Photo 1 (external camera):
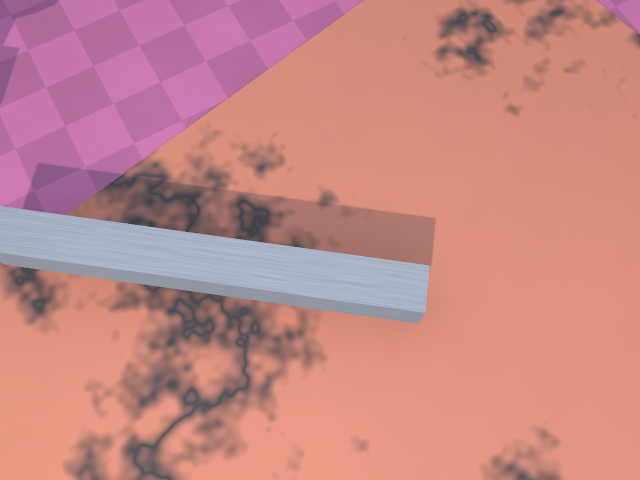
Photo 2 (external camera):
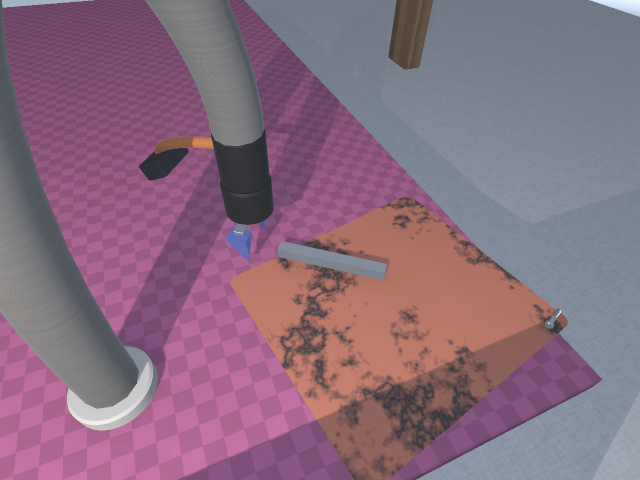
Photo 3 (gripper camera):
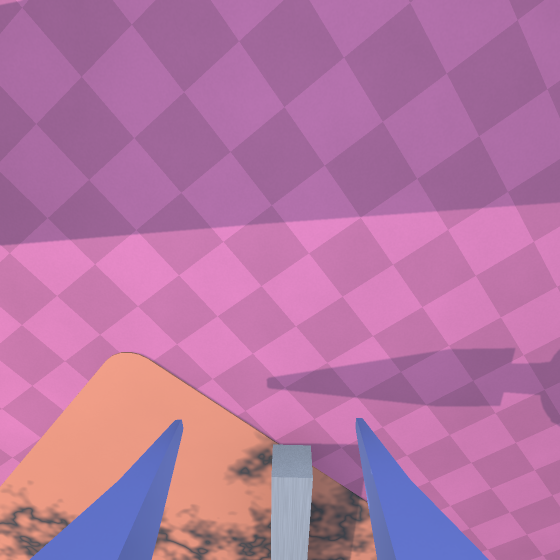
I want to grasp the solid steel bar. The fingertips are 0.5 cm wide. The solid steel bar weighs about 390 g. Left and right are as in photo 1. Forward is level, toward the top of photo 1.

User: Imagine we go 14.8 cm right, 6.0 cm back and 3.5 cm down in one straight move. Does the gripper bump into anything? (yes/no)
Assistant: yes
